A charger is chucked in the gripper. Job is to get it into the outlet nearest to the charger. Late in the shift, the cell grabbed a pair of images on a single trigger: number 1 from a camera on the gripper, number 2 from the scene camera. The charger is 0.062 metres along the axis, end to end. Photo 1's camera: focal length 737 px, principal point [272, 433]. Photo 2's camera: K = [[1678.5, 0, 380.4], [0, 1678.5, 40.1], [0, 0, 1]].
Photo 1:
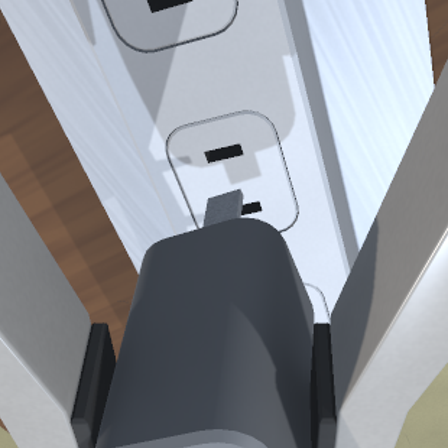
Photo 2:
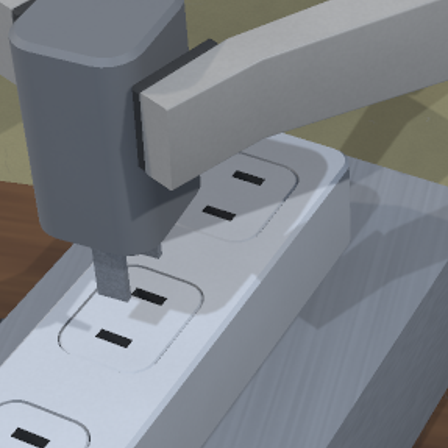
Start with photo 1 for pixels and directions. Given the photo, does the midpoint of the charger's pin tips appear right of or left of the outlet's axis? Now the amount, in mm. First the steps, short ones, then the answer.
Leading end at [239, 224], outlet at [234, 182]
Gap along the axis ≈ 12.9 mm
Pushed straight in, it lands at [244, 184]
Its miss has a component of 10.4 px right
Scale that way ≈ 5.14 px/mm
Offset = 10.4 / 5.14 = 2.0 mm
So: right, 2.0 mm

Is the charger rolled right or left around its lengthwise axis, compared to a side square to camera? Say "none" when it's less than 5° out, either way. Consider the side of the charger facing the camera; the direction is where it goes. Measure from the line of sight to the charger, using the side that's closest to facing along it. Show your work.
Across its leading end, its midline runs from [223, 228] to [255, 219]
Square to the camera, that would run from [222, 221] to [256, 227]
So it's rolled about 29° left
So: left

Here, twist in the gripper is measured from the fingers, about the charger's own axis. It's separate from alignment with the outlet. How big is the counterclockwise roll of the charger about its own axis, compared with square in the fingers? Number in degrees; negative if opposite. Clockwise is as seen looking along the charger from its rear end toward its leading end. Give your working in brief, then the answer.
Across its leading end, its midline runs from [223, 228] to [255, 219]
Square in the fingers, that would run from [222, 223] to [256, 224]
So it's rolled about 20° counterclockwise
So: +20

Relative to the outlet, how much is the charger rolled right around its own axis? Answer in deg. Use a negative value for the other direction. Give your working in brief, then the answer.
Across its leading end, its midline runs from [223, 228] to [255, 219]
Matched to the outlet, that would run from [223, 227] to [255, 221]
So it's rolled about 5° left
So: -5

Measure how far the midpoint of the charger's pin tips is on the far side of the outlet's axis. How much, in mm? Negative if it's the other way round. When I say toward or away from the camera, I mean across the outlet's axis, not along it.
+0.1
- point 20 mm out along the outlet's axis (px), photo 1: [225, 246]
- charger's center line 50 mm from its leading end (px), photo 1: [211, 435]
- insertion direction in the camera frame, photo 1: [0.05, -0.78, 0.62]
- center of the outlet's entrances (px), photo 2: [131, 317]
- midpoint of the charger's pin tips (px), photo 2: [130, 275]
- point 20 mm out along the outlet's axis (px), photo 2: [122, 241]
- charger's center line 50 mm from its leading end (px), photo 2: [104, 65]
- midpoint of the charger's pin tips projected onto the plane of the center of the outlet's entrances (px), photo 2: [136, 323]
